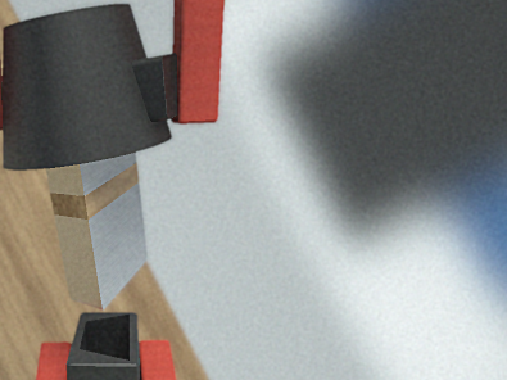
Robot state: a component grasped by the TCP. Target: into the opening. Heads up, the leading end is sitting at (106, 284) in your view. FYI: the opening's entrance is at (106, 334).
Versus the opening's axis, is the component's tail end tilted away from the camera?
no
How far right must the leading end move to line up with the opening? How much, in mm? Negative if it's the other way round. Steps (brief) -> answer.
Leading end at (106, 284), opening at (106, 334)
Gap along the axis ≈ 9.5 mm
Pushed straight in, it lands at (107, 328)
Its miss has a component of 1.0 px right
Scale that way ≈ 4.83 px/mm
Offset = 1.0 / 4.83 = 0.2 mm
=> -0.2
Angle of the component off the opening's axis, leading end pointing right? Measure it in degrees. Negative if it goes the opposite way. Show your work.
Leading end at (106, 284)
30 mm back along its center line: (83, 127)
If it were straight, that would be at (106, 124)
The difference has a component of 23.1 px left
At about 5.47 px/mm, that's 23.1 / 5.47 = 4.2 mm
Its tail end leans asin(4.2 / 30) = 8° that way, so its leading end points right
=> 8
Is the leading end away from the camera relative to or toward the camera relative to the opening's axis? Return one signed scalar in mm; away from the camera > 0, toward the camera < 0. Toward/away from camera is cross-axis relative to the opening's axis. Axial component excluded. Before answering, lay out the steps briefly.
Leading end at (106, 284), opening at (106, 334)
Gap along the axis ≈ 9.5 mm
Pushed straight in, it lands at (107, 328)
Its miss has a component of 5.9 px away from the camera
Scale that way ≈ 1.5 px/mm
Offset = 5.9 / 1.5 = 3.9 mm
=> 3.9
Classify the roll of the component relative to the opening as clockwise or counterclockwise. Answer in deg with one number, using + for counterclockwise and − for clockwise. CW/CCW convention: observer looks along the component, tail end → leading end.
-19
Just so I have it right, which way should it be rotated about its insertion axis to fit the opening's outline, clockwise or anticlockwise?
Anticlockwise
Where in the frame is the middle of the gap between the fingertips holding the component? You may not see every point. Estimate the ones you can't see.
(88, 127)
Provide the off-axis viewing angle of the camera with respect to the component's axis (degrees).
71°
